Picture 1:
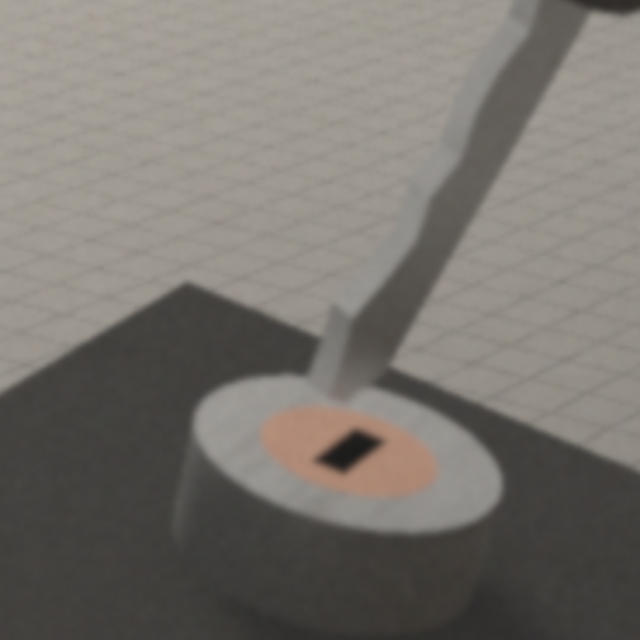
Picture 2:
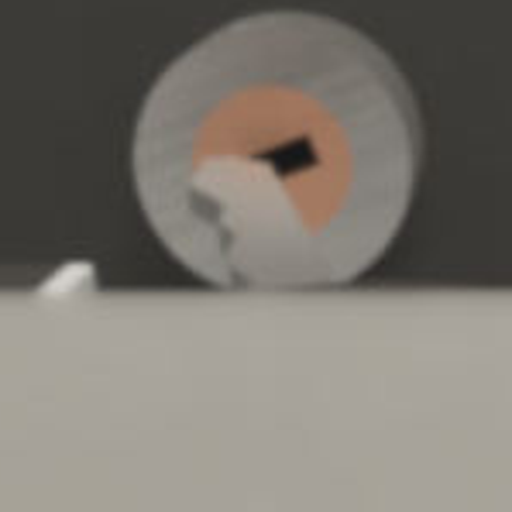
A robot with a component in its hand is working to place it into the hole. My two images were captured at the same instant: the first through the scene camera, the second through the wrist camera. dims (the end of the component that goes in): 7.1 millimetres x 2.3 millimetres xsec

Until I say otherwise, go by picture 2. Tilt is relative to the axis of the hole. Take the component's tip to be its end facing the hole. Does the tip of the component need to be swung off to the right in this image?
Yes.
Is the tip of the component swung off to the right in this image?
No.
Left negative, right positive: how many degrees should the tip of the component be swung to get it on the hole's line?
19°
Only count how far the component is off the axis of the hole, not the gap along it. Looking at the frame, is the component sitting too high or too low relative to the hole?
Too high
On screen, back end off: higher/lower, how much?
Lower, 4°
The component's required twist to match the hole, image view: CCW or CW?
CCW
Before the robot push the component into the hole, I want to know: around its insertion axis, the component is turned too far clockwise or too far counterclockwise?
Too far clockwise
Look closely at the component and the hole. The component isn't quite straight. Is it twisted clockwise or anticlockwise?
clockwise
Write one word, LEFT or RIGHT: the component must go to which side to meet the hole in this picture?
RIGHT
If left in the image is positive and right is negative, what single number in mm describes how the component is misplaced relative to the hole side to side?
+3.3 mm
